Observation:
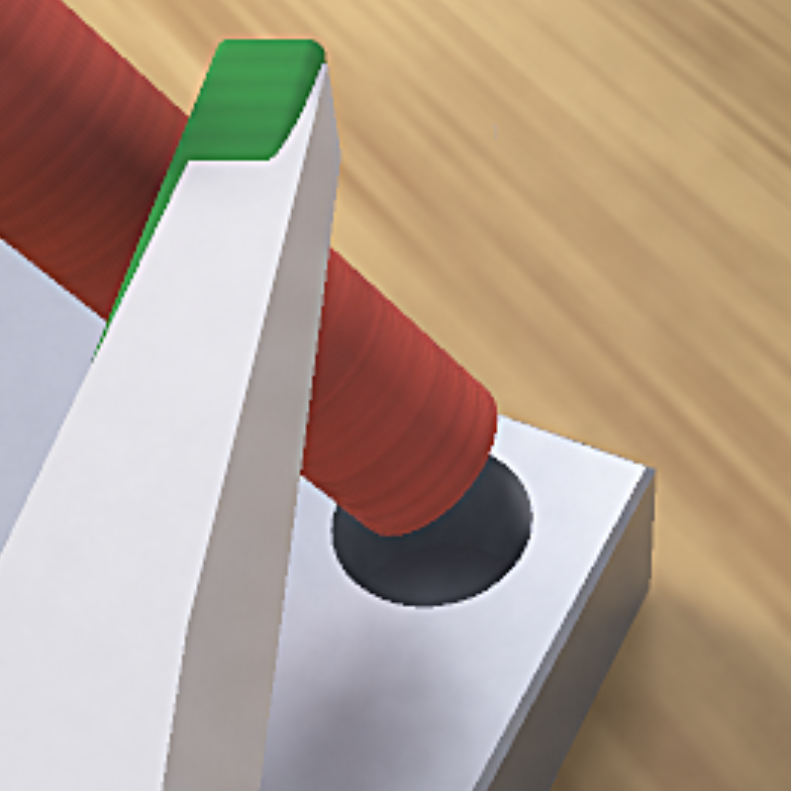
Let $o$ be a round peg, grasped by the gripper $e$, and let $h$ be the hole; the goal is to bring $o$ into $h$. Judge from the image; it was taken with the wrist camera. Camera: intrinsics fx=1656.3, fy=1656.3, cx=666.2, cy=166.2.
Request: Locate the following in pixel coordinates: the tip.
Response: (426, 456)
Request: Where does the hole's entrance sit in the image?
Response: (432, 521)
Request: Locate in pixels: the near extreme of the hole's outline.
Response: (440, 606)
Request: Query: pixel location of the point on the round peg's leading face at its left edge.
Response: (357, 502)
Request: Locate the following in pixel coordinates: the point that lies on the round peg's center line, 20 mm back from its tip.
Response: (252, 308)
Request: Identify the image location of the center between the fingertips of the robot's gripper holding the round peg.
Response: (86, 98)
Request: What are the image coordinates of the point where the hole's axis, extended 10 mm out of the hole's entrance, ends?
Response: (425, 448)
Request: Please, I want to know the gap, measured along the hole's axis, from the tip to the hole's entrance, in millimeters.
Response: 15.1
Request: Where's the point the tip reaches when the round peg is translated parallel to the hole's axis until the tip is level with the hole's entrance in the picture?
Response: (437, 569)
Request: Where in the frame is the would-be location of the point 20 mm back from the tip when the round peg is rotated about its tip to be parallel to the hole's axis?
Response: (410, 277)
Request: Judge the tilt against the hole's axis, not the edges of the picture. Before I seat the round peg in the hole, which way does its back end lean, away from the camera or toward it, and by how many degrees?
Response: Away from the camera, by 8 degrees.
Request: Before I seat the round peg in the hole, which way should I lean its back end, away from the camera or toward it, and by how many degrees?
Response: Toward the camera, by 8 degrees.
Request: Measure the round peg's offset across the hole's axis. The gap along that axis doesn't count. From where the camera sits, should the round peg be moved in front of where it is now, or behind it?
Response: behind
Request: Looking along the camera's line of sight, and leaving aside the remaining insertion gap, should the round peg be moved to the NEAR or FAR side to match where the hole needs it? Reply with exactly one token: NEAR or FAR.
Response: FAR
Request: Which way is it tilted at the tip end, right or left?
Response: right
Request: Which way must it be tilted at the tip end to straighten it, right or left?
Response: left
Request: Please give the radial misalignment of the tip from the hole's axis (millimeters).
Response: 5.1
